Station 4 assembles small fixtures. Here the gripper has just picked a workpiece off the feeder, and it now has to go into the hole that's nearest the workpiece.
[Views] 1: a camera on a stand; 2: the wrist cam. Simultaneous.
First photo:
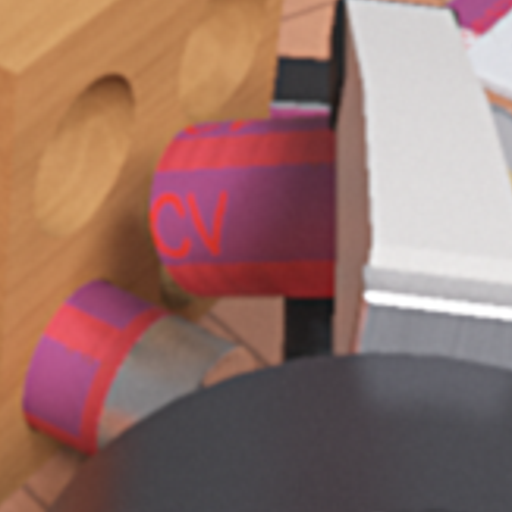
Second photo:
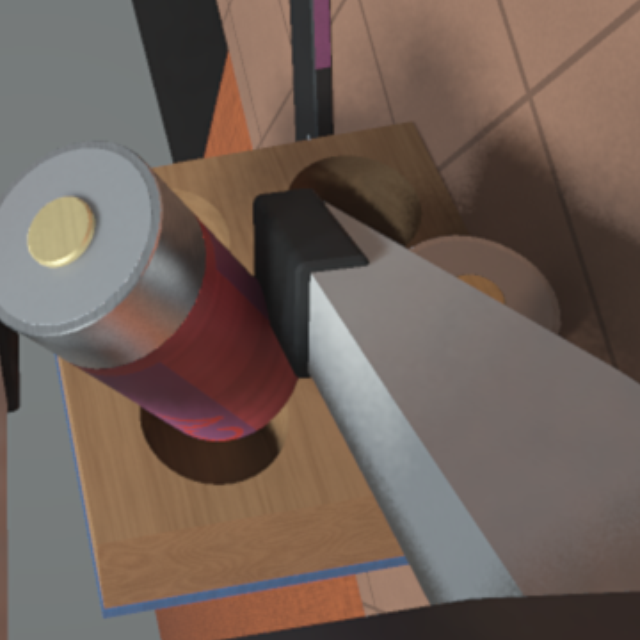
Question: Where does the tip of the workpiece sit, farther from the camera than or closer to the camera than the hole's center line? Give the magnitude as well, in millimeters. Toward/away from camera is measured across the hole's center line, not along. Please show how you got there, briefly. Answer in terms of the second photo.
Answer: The second photo: tip at (223, 362), hole at (213, 414)
The first photo: tip at (205, 210), hole at (85, 155)
Let g be the gap along the axis, d the offset away from the second photo's camera, and s the offset to the right in the second photo
s ≈ 0.1 mm
In the second photo it looks 8.5 mm out along the axis: 0.41 g + 0.91 d = 8.5
In the first photo it looks 19.3 mm out along the axis: 0.91 g + 0.41 d + 0.12 s = 19.3
Solving: g = 21.3 mm, d = -0.3 mm
So: 0.3 mm closer
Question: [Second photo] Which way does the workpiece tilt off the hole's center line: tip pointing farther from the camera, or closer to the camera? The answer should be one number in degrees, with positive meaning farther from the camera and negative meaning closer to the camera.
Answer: 13
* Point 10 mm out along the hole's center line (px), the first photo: (141, 180)
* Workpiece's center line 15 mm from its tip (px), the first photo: (287, 207)
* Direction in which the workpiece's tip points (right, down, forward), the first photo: [-0.79, 0.01, 0.62]
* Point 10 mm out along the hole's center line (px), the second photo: (217, 390)
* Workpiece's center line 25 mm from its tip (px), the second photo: (154, 307)
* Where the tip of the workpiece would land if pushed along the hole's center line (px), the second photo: (213, 415)
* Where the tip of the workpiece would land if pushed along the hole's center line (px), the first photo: (84, 156)
